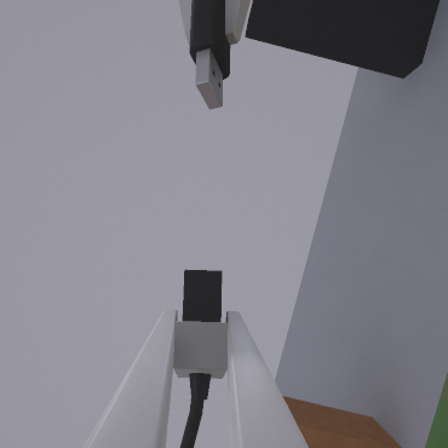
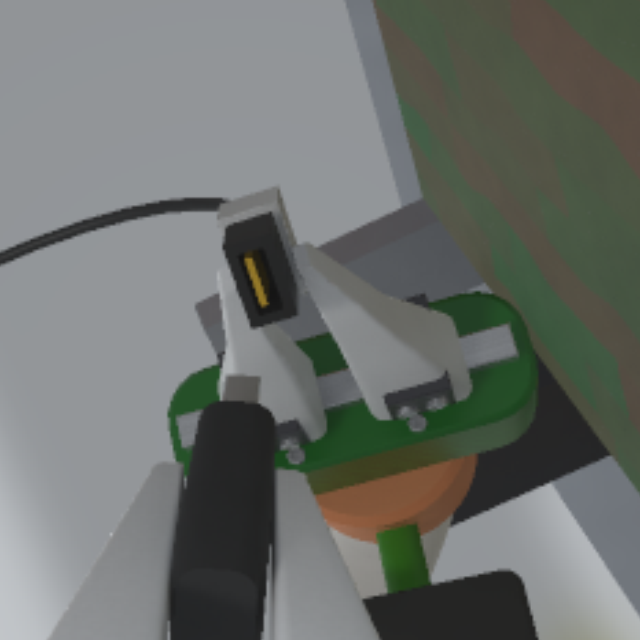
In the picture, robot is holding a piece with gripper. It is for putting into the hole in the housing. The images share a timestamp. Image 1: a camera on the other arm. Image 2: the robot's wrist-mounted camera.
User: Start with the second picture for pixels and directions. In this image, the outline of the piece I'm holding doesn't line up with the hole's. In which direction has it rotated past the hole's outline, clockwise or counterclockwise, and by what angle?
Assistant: Clockwise, 22°.
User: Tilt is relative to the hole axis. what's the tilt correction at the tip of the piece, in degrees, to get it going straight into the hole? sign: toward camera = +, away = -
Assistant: +2°
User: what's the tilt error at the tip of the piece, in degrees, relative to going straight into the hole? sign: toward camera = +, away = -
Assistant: -2°
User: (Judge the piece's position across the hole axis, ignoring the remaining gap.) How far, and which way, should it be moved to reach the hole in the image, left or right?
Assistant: 1 mm right
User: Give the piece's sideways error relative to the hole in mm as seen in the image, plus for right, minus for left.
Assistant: -1 mm
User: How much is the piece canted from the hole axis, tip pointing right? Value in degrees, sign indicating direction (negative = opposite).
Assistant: 1
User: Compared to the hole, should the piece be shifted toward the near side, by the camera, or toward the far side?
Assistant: Toward the far side, 4 mm.
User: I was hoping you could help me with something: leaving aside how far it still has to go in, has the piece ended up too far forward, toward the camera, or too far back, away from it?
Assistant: forward
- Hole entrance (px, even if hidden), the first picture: [202, 280]
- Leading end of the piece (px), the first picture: [209, 96]
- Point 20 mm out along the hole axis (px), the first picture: [205, 209]
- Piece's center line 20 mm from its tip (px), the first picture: [210, 43]
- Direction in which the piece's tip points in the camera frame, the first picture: [-0.03, 0.95, -0.31]
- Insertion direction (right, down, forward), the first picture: [-0.03, 0.96, -0.28]
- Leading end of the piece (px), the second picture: [240, 416]
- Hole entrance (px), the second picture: [261, 282]
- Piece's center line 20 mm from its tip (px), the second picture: [230, 493]
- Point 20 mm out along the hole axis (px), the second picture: [257, 325]
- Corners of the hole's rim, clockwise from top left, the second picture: [237, 255], [263, 247], [284, 308], [258, 316]
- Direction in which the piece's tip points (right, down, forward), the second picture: [0.06, -0.44, 0.90]
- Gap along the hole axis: 59 mm
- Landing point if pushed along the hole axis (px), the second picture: [255, 262]
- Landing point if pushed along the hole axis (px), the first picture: [203, 284]
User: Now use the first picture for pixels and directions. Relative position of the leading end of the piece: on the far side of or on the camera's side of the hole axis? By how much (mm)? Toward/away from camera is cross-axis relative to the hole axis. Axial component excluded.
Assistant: 4 mm to the far side
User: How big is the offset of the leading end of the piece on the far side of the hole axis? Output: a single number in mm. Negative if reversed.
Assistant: 4
